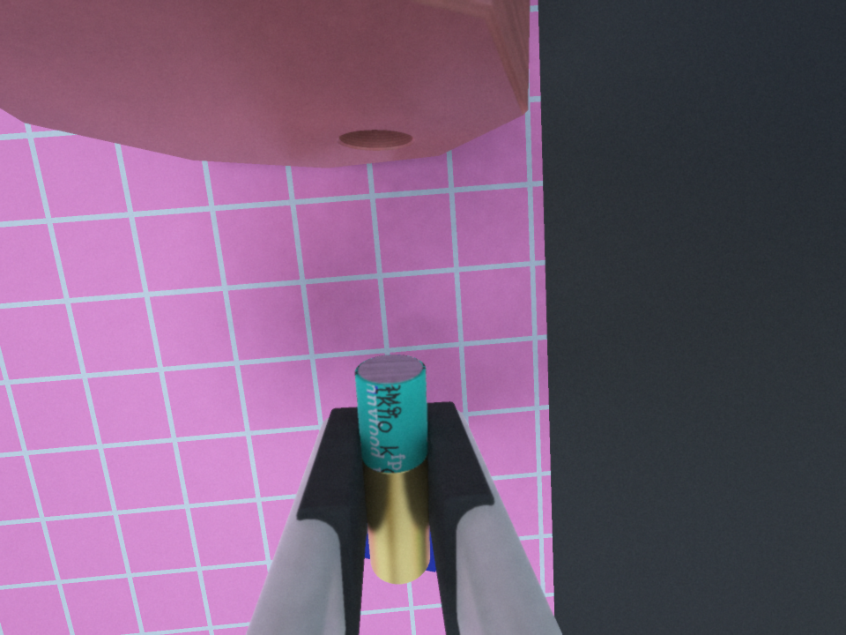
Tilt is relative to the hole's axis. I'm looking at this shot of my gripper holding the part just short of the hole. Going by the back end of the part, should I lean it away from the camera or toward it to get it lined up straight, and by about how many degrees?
Toward the camera, 9°

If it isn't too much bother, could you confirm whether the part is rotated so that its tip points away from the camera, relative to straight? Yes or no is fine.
No

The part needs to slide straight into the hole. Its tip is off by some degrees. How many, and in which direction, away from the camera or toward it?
9 degrees, toward the camera.

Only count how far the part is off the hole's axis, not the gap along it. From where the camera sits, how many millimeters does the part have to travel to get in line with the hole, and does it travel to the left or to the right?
1.0 mm, to the left

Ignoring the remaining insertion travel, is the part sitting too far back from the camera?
No.

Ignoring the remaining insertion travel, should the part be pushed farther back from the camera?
Yes.
